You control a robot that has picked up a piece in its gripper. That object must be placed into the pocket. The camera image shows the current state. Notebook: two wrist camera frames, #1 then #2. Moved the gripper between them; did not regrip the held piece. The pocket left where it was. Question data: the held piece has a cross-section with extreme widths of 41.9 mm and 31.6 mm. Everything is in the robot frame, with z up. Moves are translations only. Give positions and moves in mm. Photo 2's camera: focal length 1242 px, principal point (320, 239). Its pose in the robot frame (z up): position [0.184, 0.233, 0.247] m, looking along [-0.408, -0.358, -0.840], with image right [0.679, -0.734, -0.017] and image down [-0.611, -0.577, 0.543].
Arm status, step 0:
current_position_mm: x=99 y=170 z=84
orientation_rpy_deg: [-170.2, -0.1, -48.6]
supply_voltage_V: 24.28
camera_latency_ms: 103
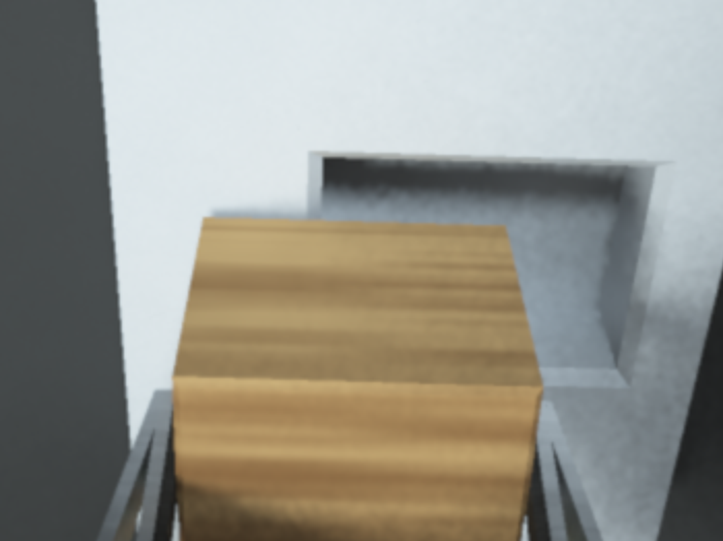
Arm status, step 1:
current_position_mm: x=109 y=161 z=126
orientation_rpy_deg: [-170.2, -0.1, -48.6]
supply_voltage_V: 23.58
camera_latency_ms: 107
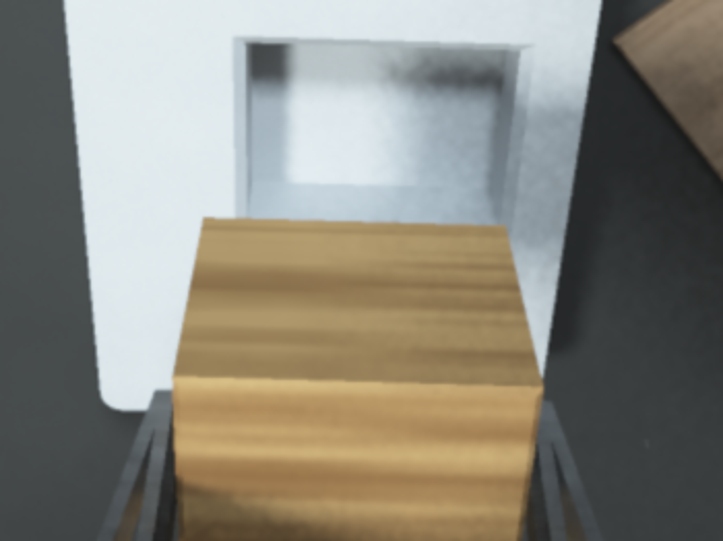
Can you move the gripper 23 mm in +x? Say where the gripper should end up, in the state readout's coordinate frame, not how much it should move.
x=132 y=161 z=126
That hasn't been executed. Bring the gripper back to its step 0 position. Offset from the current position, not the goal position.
x=-10 y=9 z=-42
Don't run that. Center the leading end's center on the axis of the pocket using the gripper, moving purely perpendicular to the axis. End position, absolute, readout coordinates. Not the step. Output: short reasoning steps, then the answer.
Now at x=109 y=161 z=126
Move by x=6 y=-1 z=0
x: 109 + 6 = 115
y: 161 - 1 = 160
z: 126 + 0 = 126
Answer: x=115 y=160 z=126
